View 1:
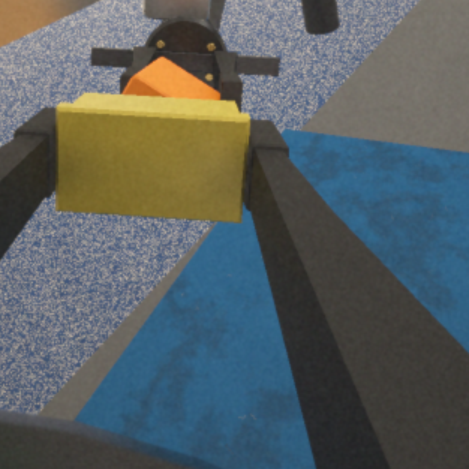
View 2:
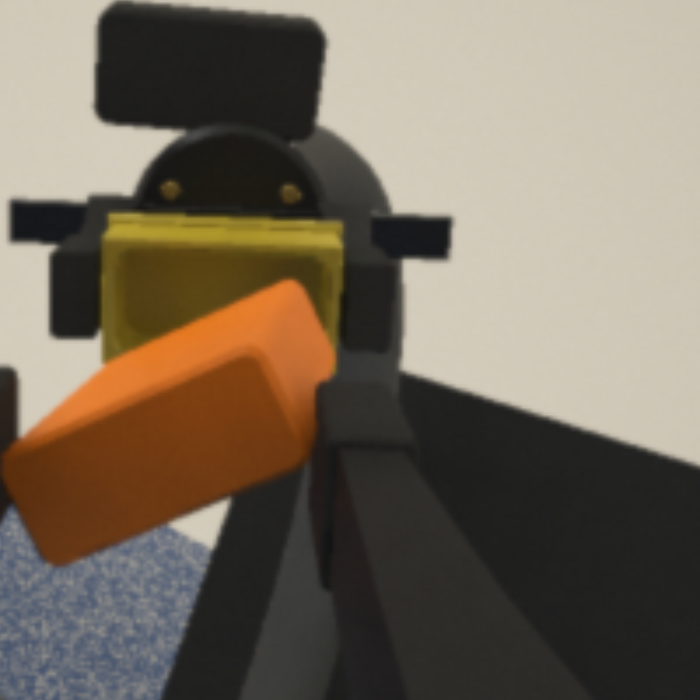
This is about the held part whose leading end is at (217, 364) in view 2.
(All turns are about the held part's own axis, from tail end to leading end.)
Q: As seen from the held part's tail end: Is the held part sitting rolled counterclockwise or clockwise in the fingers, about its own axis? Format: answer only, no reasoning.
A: Counterclockwise

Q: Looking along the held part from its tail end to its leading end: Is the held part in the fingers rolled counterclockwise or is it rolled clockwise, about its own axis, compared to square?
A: Counterclockwise

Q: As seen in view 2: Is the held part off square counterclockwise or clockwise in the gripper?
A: Counterclockwise
